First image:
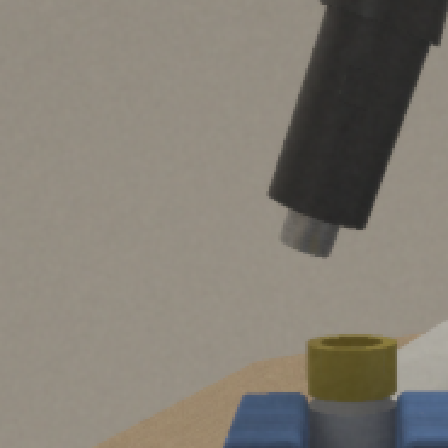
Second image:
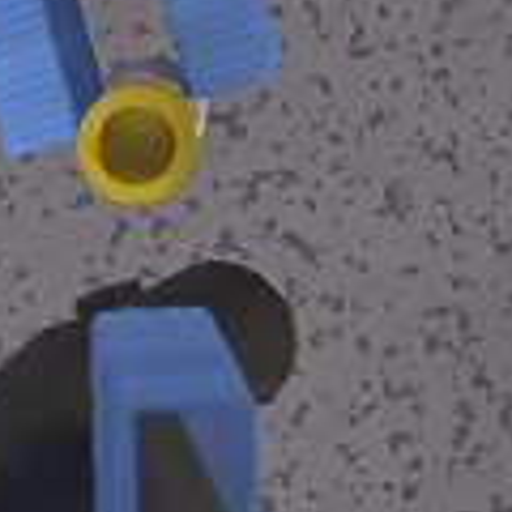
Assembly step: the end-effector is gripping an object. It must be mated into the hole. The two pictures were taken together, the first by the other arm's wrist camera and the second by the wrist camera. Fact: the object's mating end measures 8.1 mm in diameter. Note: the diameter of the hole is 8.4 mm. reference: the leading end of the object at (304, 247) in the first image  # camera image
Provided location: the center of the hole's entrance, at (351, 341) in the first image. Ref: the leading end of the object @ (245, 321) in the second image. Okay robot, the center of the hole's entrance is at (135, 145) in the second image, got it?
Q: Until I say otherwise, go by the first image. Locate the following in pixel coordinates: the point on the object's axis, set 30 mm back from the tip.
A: (373, 43)

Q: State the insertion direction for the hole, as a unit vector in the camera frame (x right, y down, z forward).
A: [0.02, 0.96, 0.27]

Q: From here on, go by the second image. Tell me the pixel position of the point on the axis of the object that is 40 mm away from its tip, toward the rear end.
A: (50, 448)

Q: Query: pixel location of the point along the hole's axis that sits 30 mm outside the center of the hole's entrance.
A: (103, 207)

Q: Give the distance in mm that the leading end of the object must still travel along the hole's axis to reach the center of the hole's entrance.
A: 11.0 mm

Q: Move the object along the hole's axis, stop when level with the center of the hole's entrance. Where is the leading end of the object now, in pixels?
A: (249, 292)

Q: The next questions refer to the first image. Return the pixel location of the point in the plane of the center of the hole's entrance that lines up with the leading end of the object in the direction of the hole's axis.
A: (305, 320)

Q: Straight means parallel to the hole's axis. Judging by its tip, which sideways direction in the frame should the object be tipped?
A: Right

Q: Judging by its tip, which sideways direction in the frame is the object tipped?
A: Left

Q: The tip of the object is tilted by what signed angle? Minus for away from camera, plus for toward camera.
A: -6°

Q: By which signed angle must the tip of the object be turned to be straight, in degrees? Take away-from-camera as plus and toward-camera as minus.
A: -6°

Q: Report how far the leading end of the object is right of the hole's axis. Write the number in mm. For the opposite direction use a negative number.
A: -6.4

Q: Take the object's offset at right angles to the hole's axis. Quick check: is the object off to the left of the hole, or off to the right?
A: It's off to the left.

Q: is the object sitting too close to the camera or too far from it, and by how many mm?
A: too far from the camera, 18.6 mm

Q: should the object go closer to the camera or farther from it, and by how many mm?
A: closer to the camera, 18.6 mm

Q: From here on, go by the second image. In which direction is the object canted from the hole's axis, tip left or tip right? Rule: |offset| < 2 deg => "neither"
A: Right
